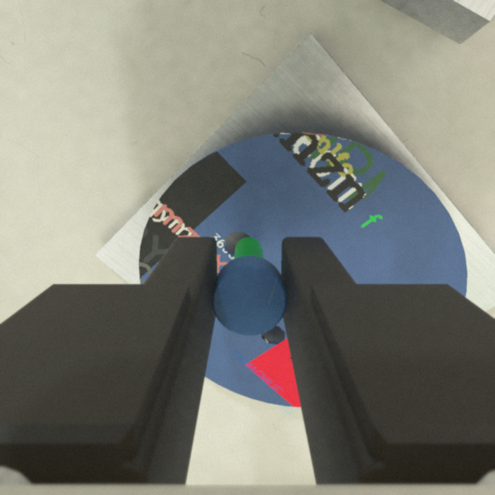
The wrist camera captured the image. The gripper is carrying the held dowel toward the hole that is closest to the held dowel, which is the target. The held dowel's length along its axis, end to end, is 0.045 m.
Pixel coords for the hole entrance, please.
x=239, y=245
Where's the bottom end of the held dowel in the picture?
x=248, y=250
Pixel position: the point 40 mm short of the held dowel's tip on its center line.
x=249, y=293
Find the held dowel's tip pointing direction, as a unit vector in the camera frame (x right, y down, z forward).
[0.00, -0.25, 0.97]
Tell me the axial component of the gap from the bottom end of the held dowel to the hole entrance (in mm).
7.3 mm
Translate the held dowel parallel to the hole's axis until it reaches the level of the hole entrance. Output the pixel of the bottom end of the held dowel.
x=252, y=240
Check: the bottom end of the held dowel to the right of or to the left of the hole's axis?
right
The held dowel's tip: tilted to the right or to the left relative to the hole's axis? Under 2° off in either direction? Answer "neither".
left
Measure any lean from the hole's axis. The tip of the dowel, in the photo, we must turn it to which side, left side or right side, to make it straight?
right
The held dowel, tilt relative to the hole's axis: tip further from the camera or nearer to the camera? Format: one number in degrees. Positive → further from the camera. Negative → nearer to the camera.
17
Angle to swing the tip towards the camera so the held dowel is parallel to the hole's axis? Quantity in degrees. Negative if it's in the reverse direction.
17
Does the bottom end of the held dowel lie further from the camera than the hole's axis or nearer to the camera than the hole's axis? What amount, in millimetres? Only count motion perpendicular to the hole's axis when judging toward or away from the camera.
nearer, 3.5 mm
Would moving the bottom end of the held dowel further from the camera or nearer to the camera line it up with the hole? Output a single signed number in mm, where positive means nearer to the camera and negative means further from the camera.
-3.5
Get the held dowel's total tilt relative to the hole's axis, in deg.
17°
